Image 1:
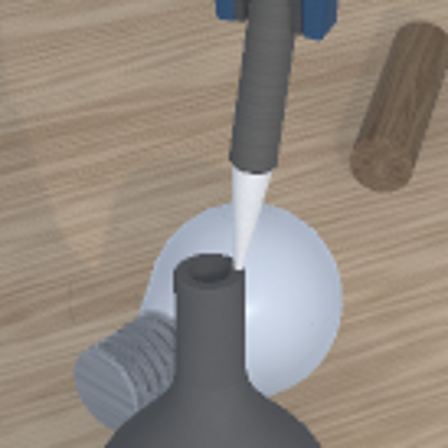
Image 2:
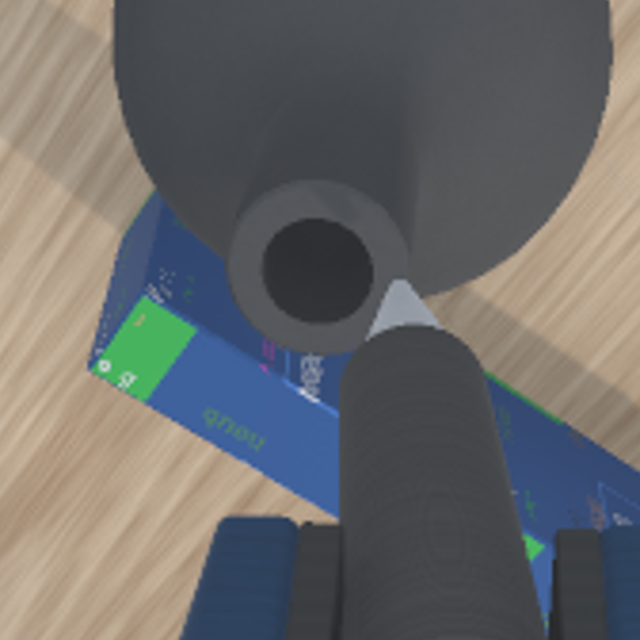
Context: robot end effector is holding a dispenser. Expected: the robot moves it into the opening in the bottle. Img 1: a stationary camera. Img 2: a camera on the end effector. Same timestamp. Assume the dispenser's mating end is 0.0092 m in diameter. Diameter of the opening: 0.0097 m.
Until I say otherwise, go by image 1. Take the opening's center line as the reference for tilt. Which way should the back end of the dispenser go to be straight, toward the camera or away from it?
Toward the camera, by 4°.
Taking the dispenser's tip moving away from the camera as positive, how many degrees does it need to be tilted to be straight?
4°
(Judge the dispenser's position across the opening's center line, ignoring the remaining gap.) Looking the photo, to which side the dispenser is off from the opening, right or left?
Right
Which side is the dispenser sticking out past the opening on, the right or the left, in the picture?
right
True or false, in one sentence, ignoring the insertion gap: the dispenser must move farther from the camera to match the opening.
True, it must move farther from the camera.
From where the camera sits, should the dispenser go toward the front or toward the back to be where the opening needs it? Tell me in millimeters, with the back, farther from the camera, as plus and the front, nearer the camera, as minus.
+3.4 mm
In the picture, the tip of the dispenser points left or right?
left
